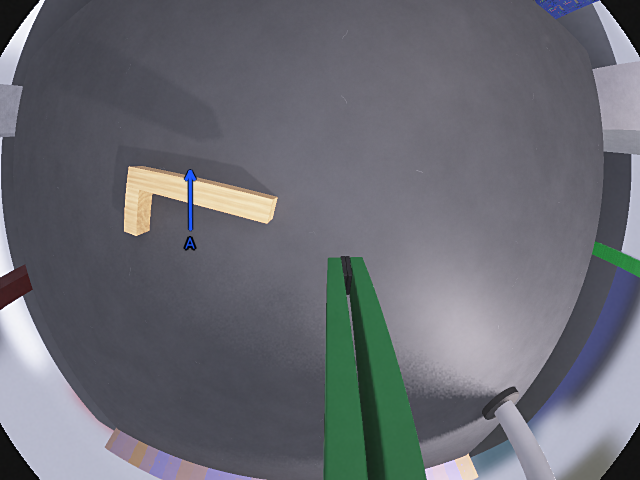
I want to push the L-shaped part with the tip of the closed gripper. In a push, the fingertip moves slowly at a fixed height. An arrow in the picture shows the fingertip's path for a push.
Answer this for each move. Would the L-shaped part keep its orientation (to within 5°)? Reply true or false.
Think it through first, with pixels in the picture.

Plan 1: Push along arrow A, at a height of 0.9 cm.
Center of mass: [177, 194]
Path: [190, 229] to [190, 171]
Looking along the push, its line passes 1.2 cm right of the center of mass.
Pushing on the right turns it counterclockwise.
Answer: false
